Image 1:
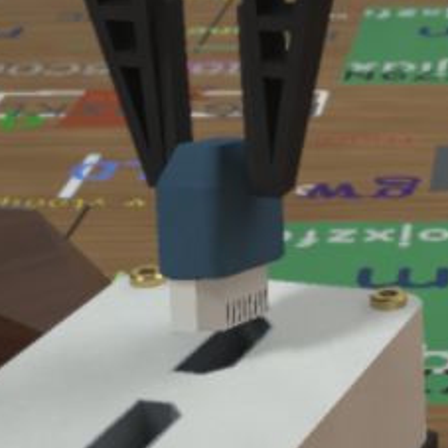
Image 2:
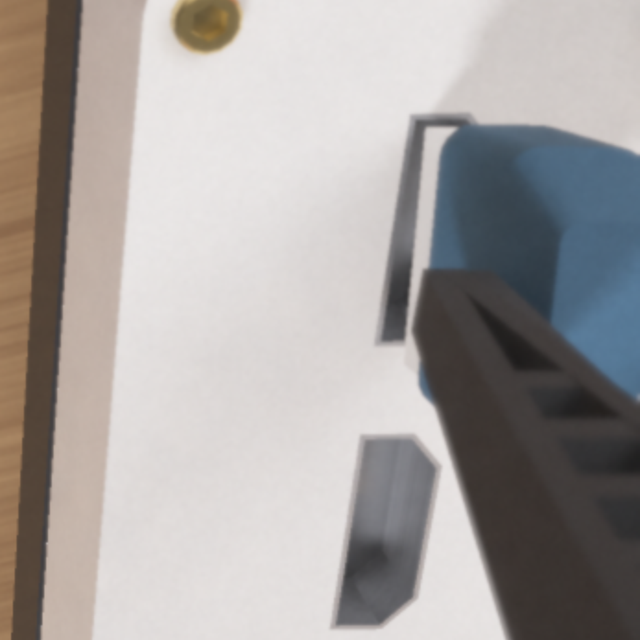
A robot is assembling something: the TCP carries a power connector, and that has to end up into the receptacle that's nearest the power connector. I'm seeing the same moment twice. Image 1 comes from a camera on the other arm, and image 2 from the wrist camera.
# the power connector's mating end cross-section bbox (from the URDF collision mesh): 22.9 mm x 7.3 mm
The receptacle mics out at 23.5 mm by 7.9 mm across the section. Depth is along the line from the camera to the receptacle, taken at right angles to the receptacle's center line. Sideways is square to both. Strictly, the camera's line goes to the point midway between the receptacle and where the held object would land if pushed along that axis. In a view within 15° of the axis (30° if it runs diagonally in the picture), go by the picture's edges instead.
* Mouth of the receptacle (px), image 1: (228, 343)
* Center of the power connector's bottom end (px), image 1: (226, 320)
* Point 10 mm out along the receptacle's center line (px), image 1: (224, 285)
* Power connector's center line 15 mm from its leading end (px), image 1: (222, 227)
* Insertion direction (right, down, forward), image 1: [-0.01, 0.94, 0.33]
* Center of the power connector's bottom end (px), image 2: (453, 248)
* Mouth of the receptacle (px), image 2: (437, 233)
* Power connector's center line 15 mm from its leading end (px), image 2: (521, 285)
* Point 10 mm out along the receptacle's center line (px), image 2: (484, 276)
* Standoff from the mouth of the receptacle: 3.9 mm
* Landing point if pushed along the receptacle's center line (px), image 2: (436, 231)
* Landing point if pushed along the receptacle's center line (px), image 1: (228, 343)
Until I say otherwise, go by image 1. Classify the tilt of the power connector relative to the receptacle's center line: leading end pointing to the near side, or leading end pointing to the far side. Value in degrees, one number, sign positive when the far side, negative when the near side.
-12
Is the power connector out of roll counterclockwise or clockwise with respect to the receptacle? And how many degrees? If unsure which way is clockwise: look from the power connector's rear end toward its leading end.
1 degree clockwise
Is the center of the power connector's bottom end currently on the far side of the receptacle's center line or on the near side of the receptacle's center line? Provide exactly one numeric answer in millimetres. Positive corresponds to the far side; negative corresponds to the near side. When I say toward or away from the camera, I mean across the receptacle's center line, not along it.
0.2
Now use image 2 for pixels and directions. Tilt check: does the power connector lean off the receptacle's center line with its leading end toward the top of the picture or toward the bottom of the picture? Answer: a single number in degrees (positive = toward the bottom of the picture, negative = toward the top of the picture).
6
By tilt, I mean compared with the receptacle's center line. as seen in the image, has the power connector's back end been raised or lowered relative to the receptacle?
it's been raised.
